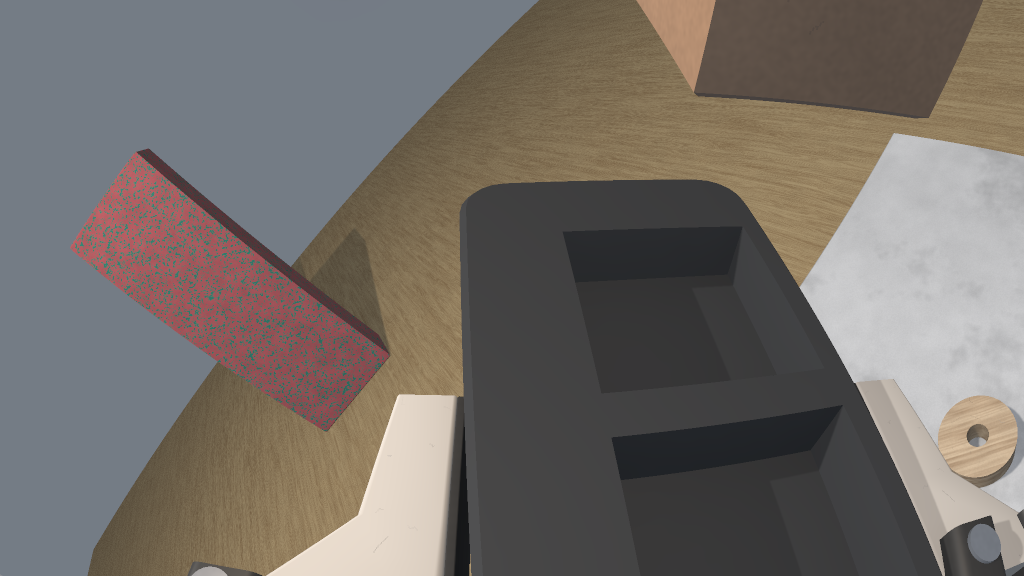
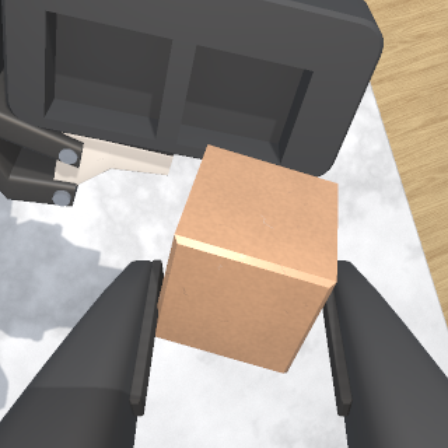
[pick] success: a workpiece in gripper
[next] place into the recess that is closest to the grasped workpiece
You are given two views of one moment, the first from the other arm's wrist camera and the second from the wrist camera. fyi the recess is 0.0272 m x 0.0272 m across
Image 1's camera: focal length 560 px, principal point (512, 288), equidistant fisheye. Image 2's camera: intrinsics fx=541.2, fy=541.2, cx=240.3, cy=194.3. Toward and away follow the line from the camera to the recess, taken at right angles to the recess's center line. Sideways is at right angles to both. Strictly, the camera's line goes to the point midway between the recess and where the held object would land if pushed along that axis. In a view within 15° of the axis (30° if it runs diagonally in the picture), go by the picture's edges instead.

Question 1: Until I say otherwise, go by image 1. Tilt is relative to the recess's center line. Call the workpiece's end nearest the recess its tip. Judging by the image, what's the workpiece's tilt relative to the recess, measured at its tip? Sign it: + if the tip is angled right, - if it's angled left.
-4°
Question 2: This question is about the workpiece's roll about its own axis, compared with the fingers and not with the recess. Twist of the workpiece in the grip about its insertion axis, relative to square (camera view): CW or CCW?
CW
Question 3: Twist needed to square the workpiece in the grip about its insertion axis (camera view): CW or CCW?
CCW
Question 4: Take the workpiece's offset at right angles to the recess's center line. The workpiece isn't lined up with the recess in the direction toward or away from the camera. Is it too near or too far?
Too far
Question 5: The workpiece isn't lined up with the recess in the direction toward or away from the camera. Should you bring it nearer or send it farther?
Nearer
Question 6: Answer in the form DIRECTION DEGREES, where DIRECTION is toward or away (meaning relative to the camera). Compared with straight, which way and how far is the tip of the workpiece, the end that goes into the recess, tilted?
away 8
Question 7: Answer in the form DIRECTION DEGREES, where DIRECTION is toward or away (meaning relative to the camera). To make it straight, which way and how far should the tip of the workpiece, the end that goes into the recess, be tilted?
toward 8
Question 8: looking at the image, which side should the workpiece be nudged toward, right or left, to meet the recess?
left
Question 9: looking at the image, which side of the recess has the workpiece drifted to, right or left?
right
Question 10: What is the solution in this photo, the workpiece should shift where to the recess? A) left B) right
A
